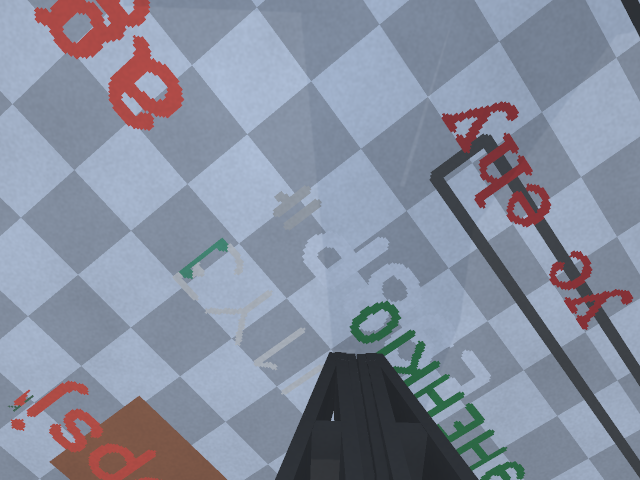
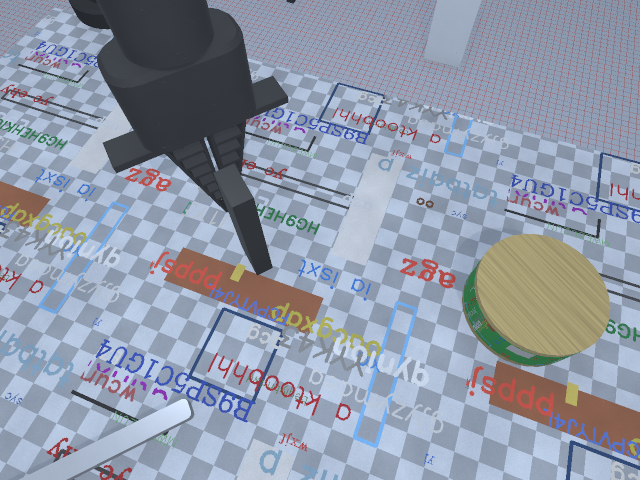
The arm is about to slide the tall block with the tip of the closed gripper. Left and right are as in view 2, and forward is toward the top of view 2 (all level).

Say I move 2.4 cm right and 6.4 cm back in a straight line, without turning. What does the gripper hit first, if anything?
The tall block
